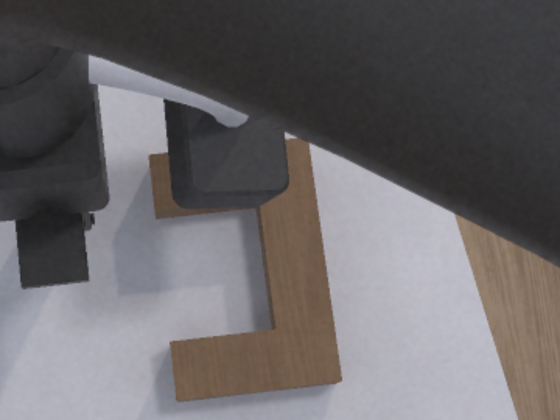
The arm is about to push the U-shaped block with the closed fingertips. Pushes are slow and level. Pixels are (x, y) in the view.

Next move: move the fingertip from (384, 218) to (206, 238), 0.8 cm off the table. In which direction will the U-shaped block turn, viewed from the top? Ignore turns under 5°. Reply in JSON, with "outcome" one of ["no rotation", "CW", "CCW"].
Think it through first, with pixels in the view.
In the view, it goes mostly left.
The center of mass is at (257, 267).
The push's line passes above the center of mass.
Pushing left, above the center of mass, turns it counterclockwise.
Answer: {"outcome": "CCW"}
